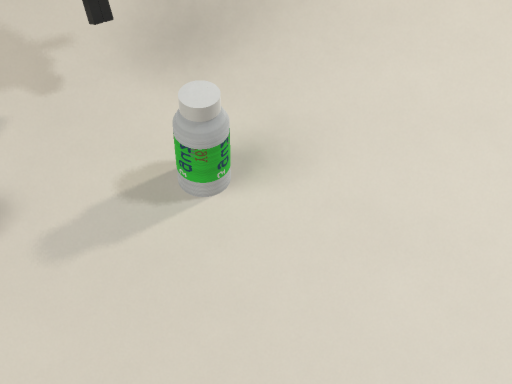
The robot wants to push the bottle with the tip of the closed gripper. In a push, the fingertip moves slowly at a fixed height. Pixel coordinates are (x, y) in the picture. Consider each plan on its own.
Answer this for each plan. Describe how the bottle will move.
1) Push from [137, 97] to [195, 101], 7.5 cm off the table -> It starts to tip over.
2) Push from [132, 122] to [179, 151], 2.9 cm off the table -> It slides along, and stays upright.
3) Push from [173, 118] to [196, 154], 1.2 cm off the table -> It slides along, and stays upright.
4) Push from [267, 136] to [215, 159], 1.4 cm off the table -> It slides along, and stays upright.
